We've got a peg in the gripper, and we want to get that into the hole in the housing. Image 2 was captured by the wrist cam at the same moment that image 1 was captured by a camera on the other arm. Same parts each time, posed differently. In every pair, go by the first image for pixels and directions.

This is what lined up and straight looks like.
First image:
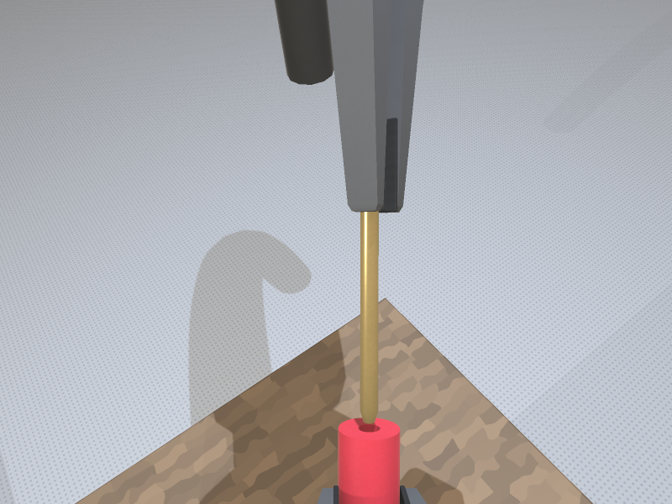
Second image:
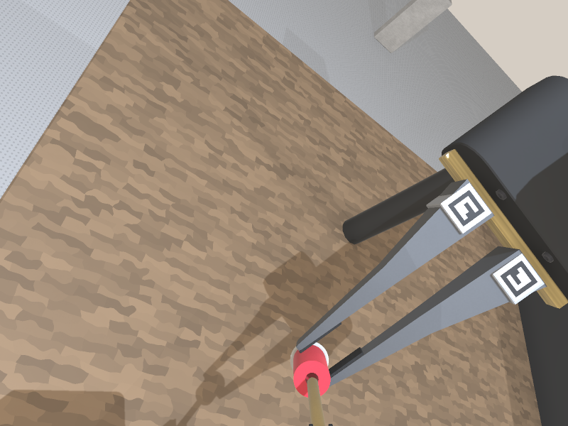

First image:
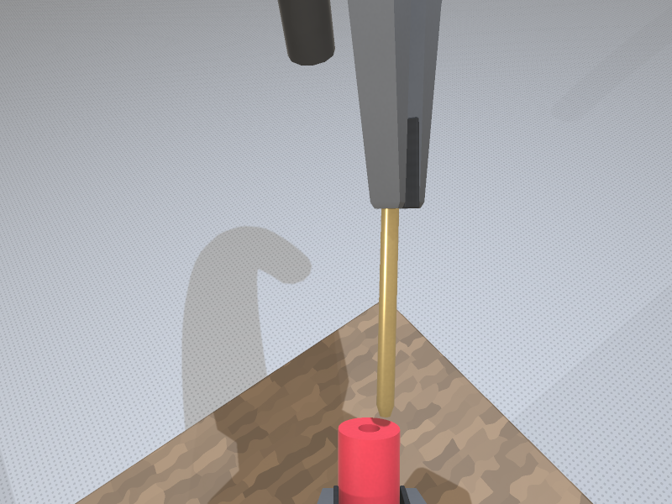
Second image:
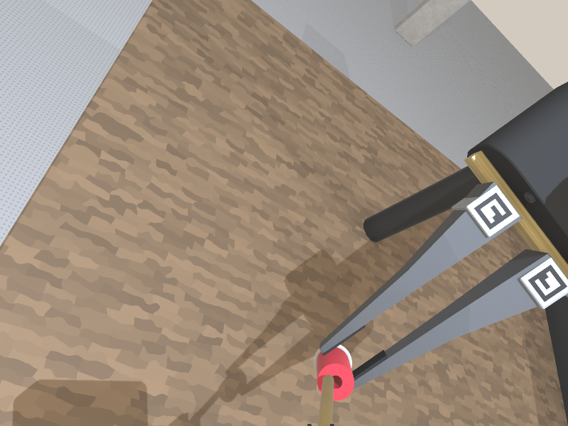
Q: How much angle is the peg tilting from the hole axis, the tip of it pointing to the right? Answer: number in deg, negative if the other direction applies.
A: -1

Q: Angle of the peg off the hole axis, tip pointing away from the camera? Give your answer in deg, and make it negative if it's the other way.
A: -4

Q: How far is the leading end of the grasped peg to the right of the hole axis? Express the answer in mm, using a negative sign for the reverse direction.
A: +4
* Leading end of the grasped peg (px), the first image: (385, 415)

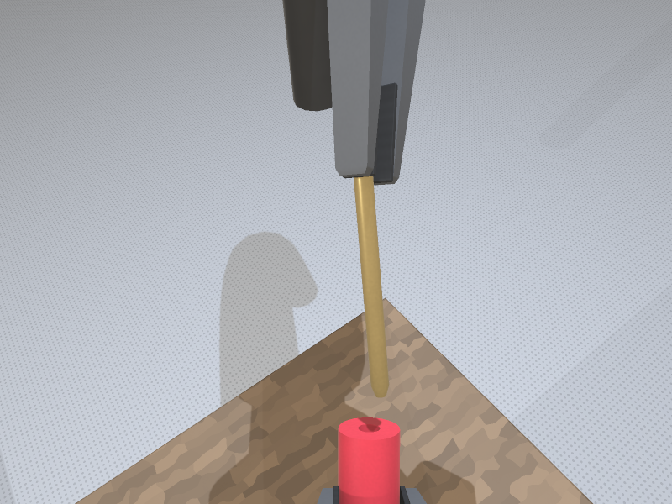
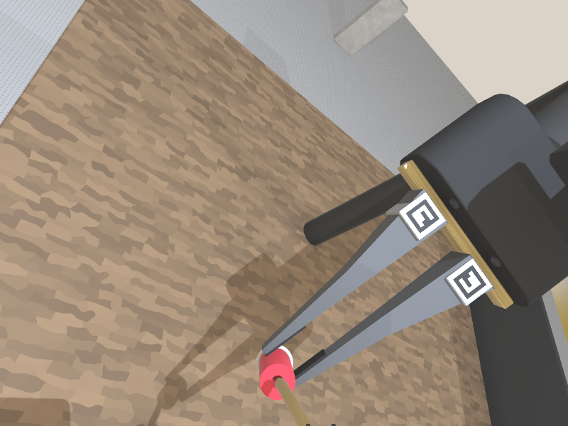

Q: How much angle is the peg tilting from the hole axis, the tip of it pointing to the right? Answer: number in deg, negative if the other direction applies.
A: +5

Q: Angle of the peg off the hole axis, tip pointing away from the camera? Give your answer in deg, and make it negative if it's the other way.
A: +7

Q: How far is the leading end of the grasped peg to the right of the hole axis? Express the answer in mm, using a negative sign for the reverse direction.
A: +3
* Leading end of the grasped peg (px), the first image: (380, 395)

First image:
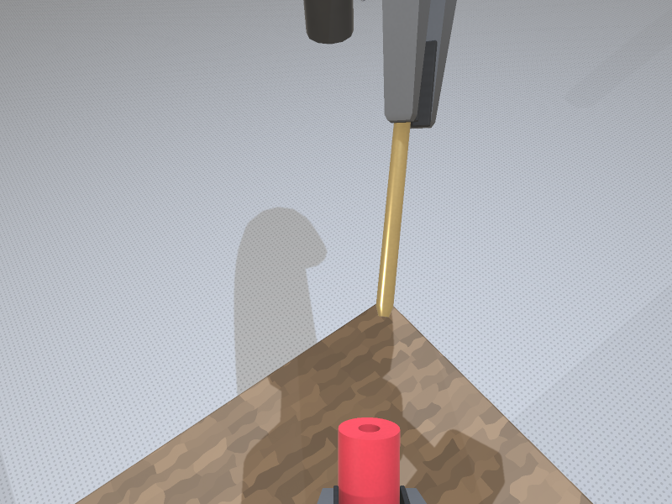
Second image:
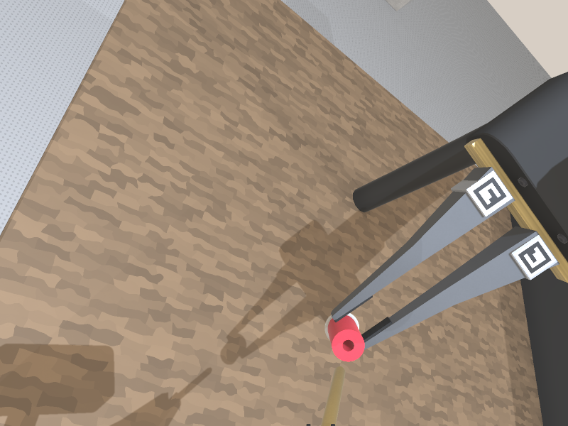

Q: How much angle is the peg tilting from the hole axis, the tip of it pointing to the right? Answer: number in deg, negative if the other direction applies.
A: -5

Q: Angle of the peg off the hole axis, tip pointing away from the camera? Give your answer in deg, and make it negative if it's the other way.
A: -10

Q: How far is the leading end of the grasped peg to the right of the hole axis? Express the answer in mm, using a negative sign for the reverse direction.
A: +4
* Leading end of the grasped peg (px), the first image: (383, 316)
